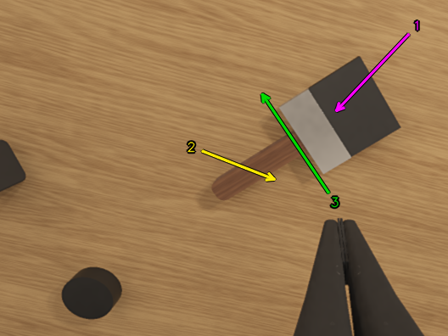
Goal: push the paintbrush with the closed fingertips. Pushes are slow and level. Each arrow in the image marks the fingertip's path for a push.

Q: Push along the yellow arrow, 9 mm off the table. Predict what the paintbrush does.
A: It slides, and turns counterclockwise by about 20° (seen from above).
